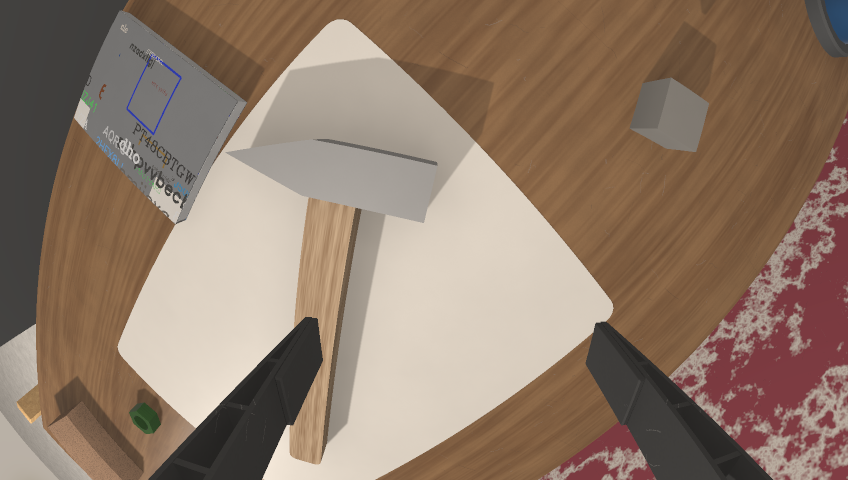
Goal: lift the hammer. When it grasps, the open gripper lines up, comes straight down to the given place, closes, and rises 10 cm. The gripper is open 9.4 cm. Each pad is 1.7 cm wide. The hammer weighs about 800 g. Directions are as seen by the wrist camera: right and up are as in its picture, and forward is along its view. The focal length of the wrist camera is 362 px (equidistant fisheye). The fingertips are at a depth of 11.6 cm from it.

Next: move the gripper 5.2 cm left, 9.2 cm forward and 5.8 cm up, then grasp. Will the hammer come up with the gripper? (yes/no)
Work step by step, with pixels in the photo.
Open fingertips: [281, 200] and [435, 202]
Their height above the table: 1.2 cm
Way in: clear.
The fingers overlap it by 1.9 cm from their tips.
Width at the pads: 7.5 cm
Once gripped, the pads press on it about 10° from head-on.
Weight: about 800 g
Center of mass: [342, 196], 1.3 cm horizontally from the middle of where it's gripped
The pads can hold that.
Answer: yes
